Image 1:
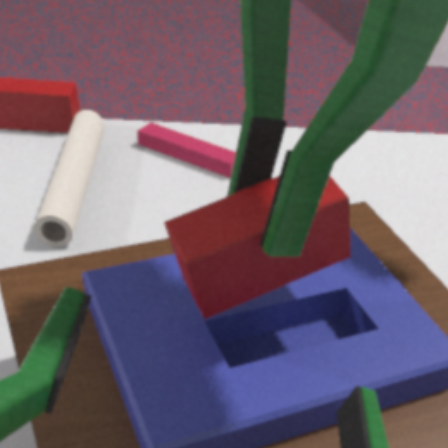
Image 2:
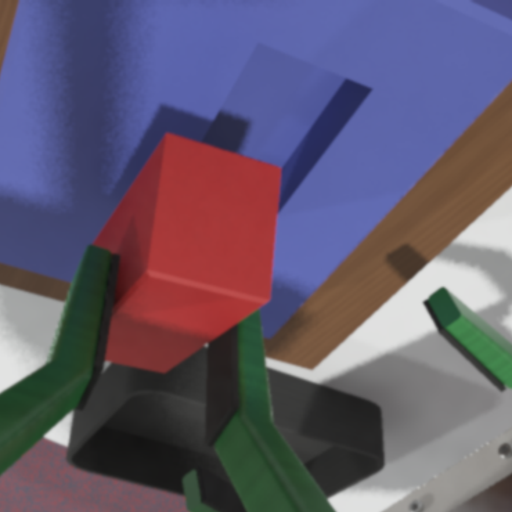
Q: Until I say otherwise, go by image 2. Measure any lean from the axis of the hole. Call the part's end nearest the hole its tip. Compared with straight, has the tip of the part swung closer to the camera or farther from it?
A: closer
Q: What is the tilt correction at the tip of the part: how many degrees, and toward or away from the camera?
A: 14° away from the camera
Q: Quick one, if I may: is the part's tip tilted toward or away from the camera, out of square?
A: Toward
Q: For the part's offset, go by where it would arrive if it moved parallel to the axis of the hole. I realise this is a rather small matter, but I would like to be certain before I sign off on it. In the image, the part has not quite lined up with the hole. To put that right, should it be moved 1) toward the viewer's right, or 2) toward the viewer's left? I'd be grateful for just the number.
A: 1
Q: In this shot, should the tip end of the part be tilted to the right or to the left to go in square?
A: It should be tilted to the left.
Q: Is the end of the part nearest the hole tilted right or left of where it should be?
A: right
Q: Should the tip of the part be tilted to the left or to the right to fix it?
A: The tip should be tilted to the left.
